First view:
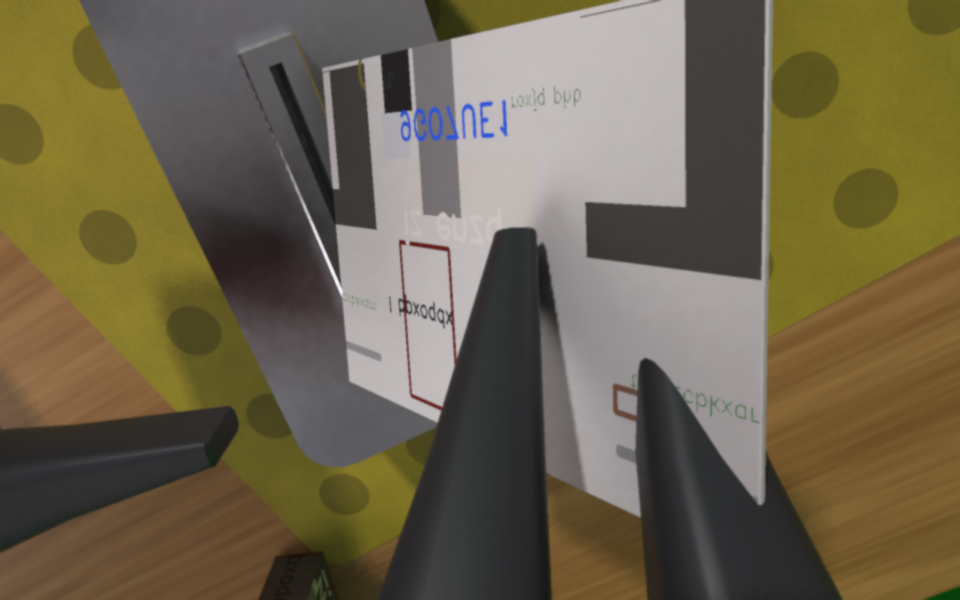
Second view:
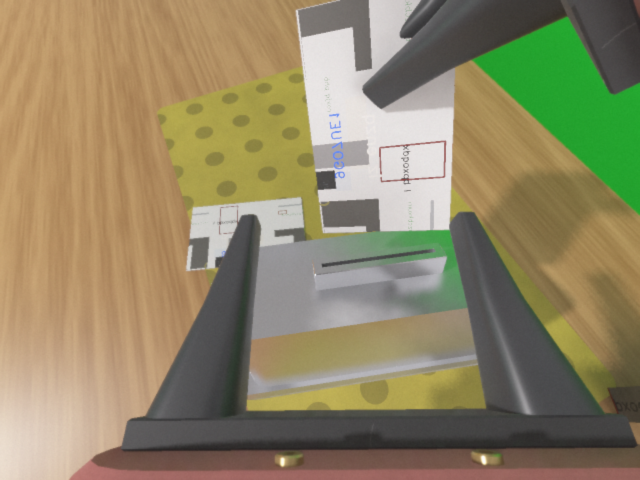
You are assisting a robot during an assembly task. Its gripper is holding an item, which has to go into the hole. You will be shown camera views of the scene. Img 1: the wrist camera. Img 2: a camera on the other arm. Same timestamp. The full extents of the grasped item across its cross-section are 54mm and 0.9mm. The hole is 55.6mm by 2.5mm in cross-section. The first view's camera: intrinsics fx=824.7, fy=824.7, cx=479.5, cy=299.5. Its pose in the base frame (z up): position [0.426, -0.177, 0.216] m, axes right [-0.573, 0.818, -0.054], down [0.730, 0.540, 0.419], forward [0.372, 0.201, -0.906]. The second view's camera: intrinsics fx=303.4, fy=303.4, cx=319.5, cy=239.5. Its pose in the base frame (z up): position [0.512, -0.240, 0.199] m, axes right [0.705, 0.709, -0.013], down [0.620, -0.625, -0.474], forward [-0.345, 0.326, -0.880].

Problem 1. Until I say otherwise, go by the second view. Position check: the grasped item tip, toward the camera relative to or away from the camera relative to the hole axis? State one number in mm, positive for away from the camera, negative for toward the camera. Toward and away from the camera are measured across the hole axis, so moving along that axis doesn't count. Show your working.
The second view: tip at [382, 231], hole at [378, 257]
The first view: tip at [338, 230], hole at [333, 205]
Let g be the gap along the axis, d the offset away from the second view's camera, and s the offset to the right in the second view
s ≈ 0.6 mm
In the second view it looks 11.8 mm out along the axis: 0.72 g + 0.7 d = 11.8
In the first view it looks -1.6 mm across the axis (right is positive): 0.88 d - 0.48 s = -1.6
Solving: g = 17.8 mm, d = -1.5 mm
Final answer: -1.5

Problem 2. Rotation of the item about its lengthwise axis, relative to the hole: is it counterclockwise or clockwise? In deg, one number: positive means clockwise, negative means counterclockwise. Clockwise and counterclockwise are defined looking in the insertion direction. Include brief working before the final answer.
Across its tip, its midline runs from [326, 232] to [445, 229]
Matched to the hole, that would run from [325, 239] to [439, 223]
So it's rolled about 19° clockwise
Final answer: 19

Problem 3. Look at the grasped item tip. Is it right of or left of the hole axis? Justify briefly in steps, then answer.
Tip at [382, 231], hole at [378, 257]
Gap along the axis ≈ 17.8 mm
Pushed straight in, it lands at [380, 260]
Its miss has a component of 1.3 px right
Scale that way ≈ 2.13 px/mm
Offset = 1.3 / 2.13 = 0.6 mm
Final answer: right

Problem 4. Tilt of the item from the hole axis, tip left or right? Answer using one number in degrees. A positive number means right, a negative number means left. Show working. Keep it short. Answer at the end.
Tip at [382, 231]
50 mm back along its center line: [377, 107]
If it were straight, that would be at [394, 114]
The difference has a component of 18.5 px left
At about 2.87 px/mm, that's 18.5 / 2.87 = 6.4 mm
Its rear end leans asin(6.4 / 50) = 7° that way, so its tip points right
Final answer: 7

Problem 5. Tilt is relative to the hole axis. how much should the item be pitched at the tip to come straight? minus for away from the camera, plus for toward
-19°

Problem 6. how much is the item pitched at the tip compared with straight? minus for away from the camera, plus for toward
+19°
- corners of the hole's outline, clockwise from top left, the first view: [268, 66], [281, 62], [390, 327], [379, 332]
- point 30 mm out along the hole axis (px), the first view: [357, 242]
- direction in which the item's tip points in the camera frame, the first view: [-0.58, -0.13, 0.81]
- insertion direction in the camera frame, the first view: [-0.28, -0.30, 0.91]
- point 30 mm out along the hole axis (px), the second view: [383, 206]
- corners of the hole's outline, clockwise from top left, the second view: [321, 263], [433, 248], [436, 251], [322, 267]
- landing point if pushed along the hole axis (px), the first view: [326, 209]
